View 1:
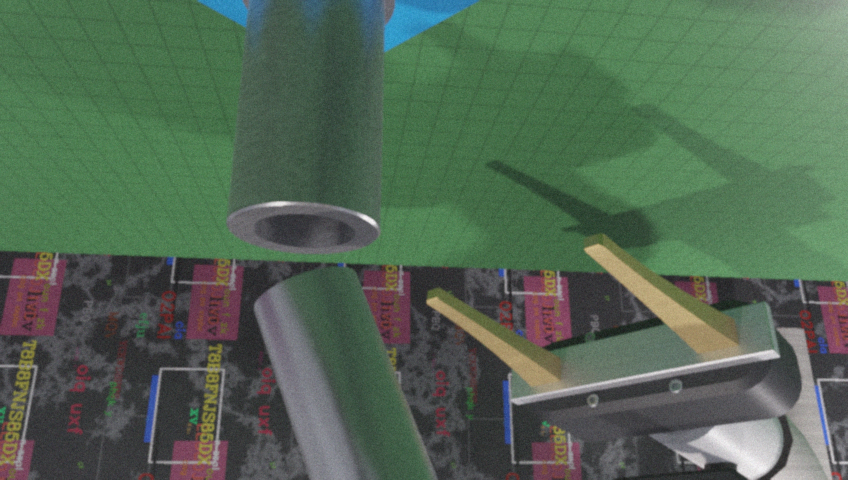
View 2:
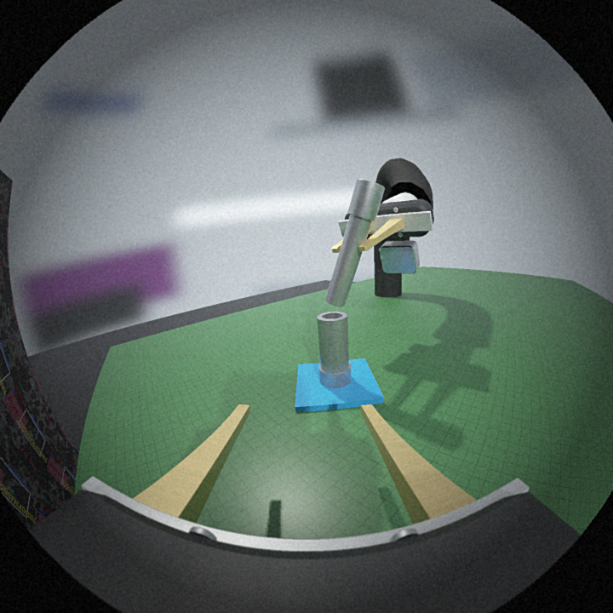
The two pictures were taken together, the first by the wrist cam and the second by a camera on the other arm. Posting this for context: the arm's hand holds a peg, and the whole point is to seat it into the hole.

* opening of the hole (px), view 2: (332, 315)
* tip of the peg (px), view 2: (335, 301)
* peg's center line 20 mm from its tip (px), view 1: (346, 403)

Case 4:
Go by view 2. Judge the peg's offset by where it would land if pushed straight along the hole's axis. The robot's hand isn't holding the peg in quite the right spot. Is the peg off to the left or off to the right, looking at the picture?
It's off to the right.

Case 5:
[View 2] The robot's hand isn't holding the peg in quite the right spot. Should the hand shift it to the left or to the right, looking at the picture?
It should shift it to the left.
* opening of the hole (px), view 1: (304, 232)
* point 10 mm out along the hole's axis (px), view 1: (301, 285)
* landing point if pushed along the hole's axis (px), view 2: (335, 315)
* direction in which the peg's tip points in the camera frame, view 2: [-0.24, 0.87, 0.43]
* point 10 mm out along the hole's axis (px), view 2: (331, 304)
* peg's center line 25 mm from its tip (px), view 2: (343, 275)
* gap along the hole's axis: 12.1 mm
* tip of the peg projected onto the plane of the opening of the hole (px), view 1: (310, 225)

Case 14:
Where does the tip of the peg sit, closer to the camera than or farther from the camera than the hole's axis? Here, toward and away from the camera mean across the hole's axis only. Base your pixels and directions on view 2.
farther

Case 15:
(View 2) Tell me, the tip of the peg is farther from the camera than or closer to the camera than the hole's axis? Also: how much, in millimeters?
1.9 mm farther
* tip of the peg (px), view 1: (306, 292)

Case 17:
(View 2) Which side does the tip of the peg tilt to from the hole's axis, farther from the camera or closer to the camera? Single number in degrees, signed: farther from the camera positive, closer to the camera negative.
11

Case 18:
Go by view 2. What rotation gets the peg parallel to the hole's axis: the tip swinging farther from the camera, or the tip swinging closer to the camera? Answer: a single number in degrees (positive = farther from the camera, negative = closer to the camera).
-11
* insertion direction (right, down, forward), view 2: [0.09, 0.97, 0.24]

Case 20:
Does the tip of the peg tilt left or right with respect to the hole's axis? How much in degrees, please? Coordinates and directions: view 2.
20° left

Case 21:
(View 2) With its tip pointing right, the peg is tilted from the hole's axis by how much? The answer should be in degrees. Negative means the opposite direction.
-20
